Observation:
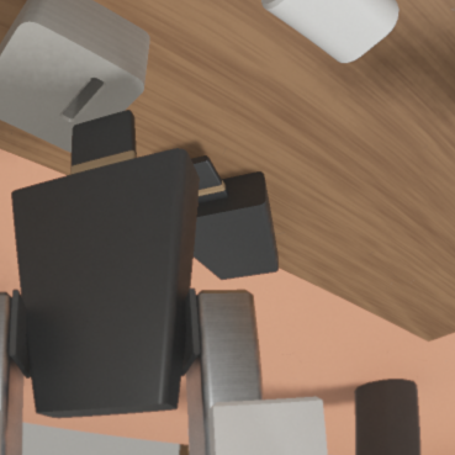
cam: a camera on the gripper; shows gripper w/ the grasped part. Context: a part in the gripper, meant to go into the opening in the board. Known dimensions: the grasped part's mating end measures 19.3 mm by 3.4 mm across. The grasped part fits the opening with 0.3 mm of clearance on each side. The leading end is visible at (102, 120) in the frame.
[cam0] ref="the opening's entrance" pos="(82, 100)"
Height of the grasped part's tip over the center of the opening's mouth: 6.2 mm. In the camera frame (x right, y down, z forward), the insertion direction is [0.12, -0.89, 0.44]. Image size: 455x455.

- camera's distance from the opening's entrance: 15.9 cm
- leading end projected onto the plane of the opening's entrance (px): (105, 106)
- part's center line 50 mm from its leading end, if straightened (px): (76, 265)

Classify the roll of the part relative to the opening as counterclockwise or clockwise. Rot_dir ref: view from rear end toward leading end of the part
clockwise

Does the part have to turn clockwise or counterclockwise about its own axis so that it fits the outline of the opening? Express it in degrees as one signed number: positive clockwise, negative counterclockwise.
-35

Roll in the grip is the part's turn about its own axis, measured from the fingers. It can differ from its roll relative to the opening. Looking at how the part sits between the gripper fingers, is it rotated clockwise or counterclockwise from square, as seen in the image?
Counterclockwise

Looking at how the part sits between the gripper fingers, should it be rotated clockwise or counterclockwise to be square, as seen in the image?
Clockwise

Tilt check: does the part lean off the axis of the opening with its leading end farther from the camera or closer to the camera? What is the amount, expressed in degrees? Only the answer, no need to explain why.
closer, 3°

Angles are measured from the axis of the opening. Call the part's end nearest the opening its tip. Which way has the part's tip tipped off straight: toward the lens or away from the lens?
Toward the lens, by 3°.

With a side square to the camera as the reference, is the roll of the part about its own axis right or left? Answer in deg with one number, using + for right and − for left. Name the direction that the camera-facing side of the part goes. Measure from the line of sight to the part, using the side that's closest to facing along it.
-23

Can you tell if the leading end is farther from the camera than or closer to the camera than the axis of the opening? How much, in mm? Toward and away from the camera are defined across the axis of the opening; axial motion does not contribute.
0 mm
